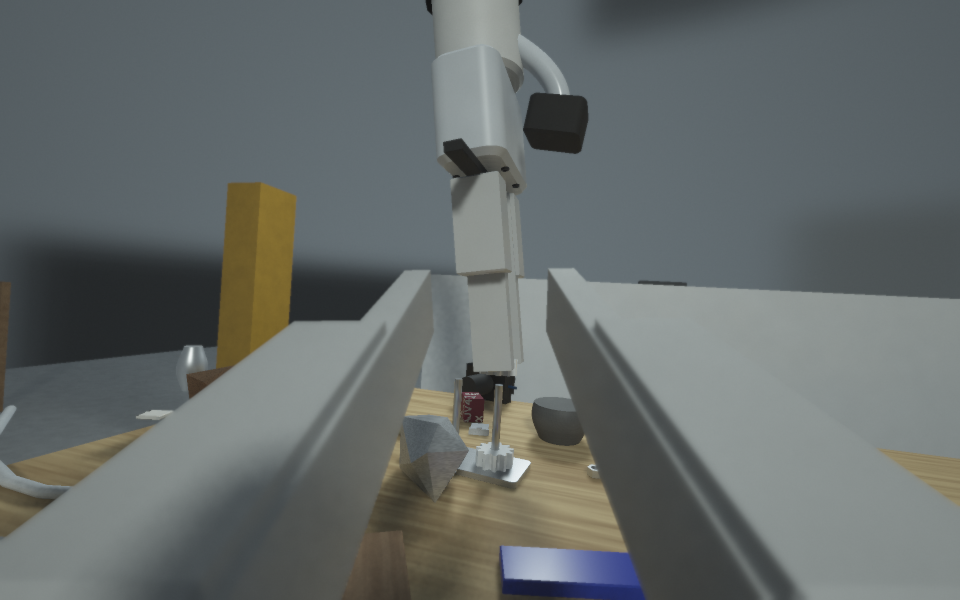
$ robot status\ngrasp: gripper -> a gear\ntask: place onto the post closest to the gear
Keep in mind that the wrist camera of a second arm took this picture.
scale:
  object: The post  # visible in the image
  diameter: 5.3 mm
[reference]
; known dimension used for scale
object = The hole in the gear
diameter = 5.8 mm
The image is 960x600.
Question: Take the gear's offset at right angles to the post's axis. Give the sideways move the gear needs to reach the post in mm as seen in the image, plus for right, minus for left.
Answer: +1 mm
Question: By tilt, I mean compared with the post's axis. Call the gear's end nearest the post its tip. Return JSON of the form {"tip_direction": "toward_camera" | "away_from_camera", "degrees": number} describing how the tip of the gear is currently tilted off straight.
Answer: {"tip_direction": "toward_camera", "degrees": 5}
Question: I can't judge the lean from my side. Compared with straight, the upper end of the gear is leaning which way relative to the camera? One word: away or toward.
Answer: away
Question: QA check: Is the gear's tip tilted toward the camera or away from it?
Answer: The tip is tilted 5° toward the camera.
